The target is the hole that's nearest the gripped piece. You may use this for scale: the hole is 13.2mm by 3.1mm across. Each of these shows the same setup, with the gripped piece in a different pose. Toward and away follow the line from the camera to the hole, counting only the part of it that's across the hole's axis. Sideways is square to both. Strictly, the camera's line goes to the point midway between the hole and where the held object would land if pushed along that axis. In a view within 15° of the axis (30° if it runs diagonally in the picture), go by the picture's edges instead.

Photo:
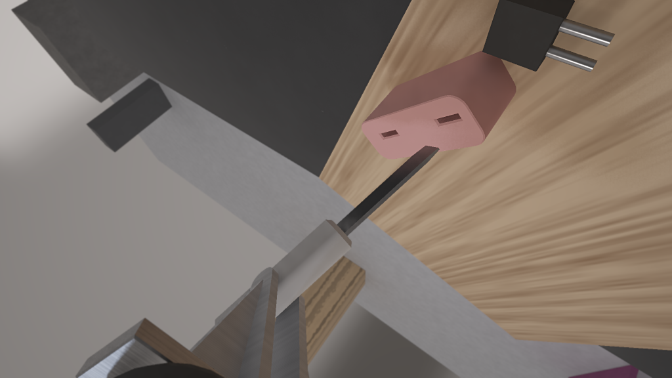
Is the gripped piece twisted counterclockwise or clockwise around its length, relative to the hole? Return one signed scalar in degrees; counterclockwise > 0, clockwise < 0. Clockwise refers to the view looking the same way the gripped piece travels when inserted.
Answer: 0.0

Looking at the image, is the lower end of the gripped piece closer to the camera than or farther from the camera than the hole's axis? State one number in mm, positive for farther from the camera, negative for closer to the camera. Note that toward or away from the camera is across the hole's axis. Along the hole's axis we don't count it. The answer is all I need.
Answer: +1

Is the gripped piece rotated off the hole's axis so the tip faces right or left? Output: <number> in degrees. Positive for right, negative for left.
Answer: +10.4

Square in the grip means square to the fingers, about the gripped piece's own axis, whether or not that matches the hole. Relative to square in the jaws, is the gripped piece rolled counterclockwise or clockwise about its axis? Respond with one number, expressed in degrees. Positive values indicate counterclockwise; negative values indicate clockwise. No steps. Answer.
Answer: +0.3
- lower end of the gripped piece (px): [432, 147]
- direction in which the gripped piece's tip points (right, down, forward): [0.74, -0.66, 0.09]

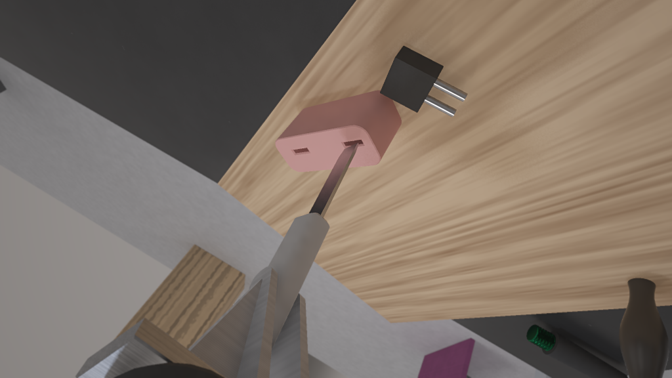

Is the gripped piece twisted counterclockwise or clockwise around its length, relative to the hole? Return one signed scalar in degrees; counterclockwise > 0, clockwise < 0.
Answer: +12.9

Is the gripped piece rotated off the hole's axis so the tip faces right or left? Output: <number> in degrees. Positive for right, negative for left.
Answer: -4.6

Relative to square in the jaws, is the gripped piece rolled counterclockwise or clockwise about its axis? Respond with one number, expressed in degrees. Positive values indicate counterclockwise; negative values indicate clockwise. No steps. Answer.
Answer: +0.2
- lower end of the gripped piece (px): [351, 146]
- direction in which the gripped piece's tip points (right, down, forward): [0.36, -0.71, 0.60]

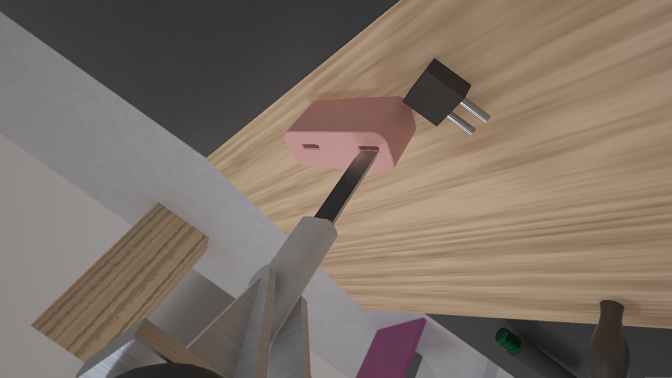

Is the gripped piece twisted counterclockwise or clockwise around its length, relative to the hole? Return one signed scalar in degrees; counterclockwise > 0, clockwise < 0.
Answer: -0.6

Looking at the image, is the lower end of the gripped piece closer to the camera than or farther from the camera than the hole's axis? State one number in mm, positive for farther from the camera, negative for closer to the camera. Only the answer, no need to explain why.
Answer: -1

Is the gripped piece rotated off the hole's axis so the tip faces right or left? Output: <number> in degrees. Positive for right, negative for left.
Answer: 0.0

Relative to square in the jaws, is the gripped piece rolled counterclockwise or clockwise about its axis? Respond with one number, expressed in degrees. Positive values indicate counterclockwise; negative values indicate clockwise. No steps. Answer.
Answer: -22.2
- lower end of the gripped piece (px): [369, 151]
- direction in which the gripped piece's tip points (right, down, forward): [0.47, -0.68, 0.56]

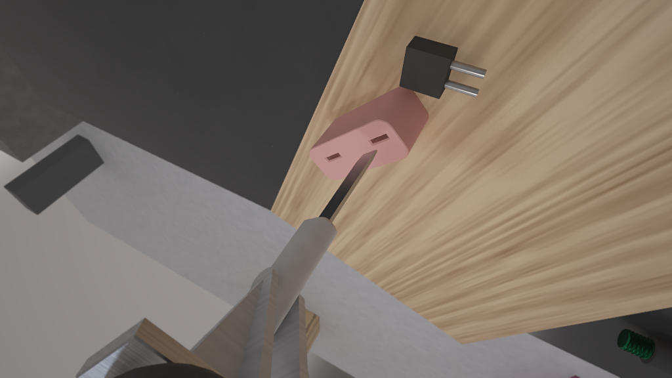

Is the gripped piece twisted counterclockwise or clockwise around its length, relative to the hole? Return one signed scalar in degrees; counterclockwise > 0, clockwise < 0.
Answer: 0.0

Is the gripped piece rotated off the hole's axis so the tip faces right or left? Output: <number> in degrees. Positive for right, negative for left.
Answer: +0.1

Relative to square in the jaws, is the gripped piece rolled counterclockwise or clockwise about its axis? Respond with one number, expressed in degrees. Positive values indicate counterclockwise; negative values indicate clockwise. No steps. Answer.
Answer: 0.0
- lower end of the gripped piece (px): [370, 152]
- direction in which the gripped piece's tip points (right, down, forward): [0.47, -0.68, 0.56]
